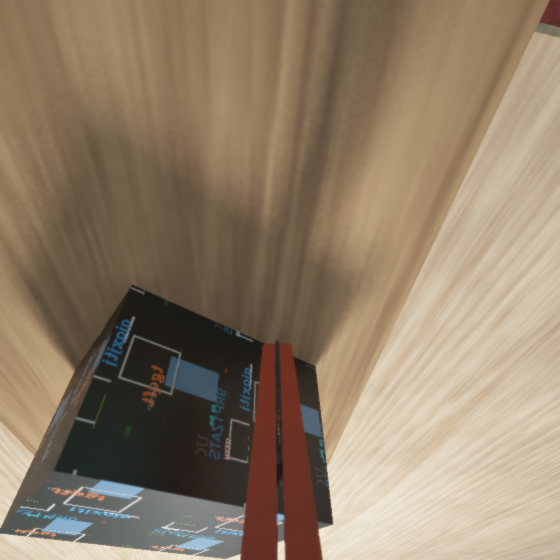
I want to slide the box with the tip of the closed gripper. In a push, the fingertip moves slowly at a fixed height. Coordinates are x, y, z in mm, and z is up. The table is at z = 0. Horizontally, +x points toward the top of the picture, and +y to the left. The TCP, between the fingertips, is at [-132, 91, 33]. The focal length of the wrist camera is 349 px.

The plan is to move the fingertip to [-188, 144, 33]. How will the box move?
It slides, and turns counterclockwise by about 20° (seen from above).

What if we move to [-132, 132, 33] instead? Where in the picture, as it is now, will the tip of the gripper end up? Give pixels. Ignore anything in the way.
[162, 357]

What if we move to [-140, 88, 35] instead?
[286, 372]

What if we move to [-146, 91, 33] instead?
[277, 377]

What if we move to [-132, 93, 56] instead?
[272, 416]

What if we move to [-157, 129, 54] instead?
[174, 444]
